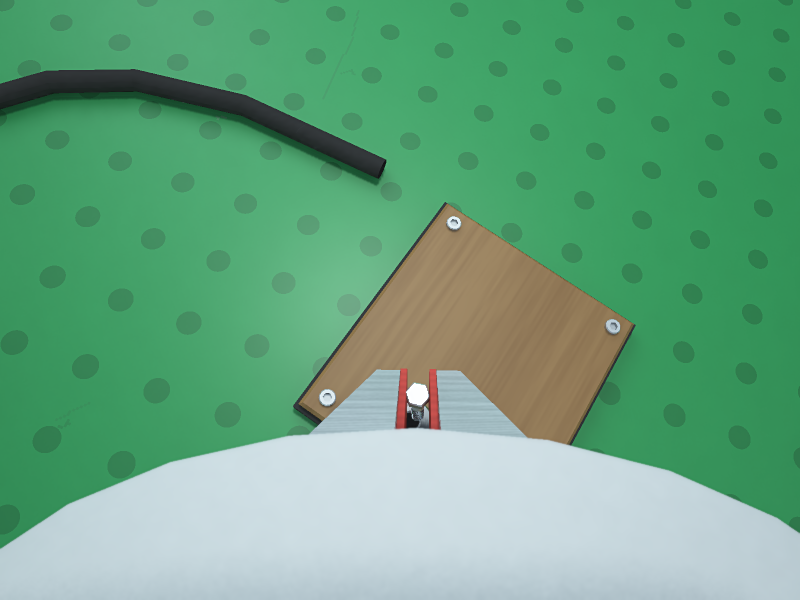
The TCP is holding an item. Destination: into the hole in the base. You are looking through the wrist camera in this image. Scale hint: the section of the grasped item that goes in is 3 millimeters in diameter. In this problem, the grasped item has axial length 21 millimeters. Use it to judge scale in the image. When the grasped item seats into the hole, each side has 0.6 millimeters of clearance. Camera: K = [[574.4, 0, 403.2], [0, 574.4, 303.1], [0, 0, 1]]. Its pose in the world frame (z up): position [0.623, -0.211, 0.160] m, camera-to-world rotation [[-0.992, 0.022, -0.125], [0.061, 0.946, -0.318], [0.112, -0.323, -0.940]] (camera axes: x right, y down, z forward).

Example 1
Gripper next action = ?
Tilt the item's tail end 8 deg right and 3 deg toward the bottom of the picture, pivoting on its tip. Shift the item 1.0 mm left and 0.8 mm toward the bottom of the picture. Then guide it straight in.
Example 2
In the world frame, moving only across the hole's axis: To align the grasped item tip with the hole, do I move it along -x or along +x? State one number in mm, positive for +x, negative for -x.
1.1
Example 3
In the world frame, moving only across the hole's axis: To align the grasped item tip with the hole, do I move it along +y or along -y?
+y
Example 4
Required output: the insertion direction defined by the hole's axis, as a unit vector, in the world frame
[0.00, 0.00, -1.00]
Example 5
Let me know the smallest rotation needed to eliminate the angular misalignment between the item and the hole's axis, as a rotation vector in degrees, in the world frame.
[-4, -7, 0]
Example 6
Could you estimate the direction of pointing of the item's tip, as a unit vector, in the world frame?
[-0.13, 0.07, -0.99]
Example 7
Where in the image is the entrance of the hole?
(411, 420)
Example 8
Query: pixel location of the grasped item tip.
(417, 415)
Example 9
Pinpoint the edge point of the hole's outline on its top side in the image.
(411, 412)
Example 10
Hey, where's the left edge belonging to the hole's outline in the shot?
(402, 420)
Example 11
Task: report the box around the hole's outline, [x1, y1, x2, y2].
[402, 412, 419, 429]
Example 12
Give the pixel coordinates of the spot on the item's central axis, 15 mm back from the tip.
(417, 401)
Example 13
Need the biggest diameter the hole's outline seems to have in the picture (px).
17 px
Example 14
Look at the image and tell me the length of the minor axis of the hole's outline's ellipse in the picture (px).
17 px
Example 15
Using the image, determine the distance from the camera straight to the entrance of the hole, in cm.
14.3 cm
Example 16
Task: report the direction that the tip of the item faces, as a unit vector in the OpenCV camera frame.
[0.02, 0.38, 0.92]
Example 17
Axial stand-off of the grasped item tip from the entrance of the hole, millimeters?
Unclear when looking along the axis: about 0 to 7 mm. A look from the side would settle it.
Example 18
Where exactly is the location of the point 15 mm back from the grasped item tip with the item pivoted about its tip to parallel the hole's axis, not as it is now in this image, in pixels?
(427, 405)
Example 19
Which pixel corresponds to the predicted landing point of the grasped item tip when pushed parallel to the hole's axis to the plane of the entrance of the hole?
(415, 417)
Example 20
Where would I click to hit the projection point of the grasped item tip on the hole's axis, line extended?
(413, 418)
